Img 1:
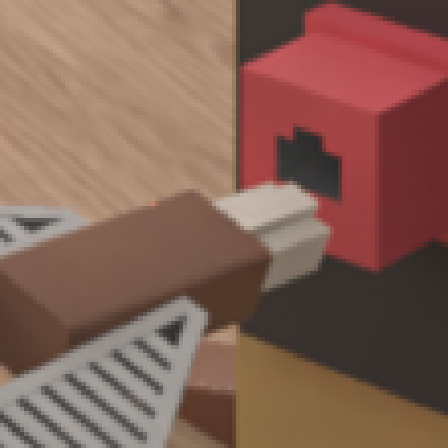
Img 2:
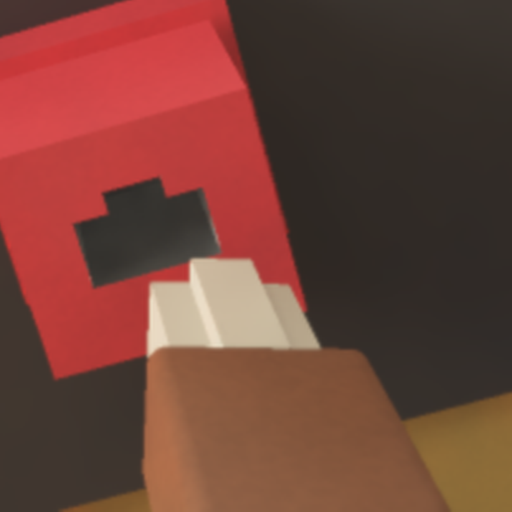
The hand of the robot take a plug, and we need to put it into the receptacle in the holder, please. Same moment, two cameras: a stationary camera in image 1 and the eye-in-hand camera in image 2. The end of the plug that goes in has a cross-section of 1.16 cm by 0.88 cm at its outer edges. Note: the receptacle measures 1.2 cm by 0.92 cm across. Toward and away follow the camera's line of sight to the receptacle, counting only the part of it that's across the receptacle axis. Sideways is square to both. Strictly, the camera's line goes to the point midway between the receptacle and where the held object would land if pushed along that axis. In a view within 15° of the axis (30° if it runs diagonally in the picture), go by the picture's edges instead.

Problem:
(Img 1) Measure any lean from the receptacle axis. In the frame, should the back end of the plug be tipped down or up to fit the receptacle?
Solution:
down

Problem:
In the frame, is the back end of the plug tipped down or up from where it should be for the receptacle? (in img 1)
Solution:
up

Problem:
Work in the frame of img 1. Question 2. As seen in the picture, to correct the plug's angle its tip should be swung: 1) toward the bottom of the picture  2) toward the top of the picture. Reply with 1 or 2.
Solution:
2

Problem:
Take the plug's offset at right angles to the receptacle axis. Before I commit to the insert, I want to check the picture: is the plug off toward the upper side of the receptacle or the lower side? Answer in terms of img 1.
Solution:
It's off toward the lower side in the picture.

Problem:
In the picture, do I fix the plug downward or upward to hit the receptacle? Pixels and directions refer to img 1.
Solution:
Fix it upward in the picture.

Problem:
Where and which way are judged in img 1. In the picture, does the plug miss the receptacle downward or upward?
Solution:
It misses downward in the picture.

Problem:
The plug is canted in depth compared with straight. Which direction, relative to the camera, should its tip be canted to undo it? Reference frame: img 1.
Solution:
Toward the camera

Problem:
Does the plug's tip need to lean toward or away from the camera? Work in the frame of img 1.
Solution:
It needs to lean toward the camera.

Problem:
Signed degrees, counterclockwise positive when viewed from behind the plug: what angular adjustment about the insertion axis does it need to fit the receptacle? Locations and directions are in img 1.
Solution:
+18

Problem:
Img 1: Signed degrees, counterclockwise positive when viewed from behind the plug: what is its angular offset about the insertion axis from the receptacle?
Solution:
-18
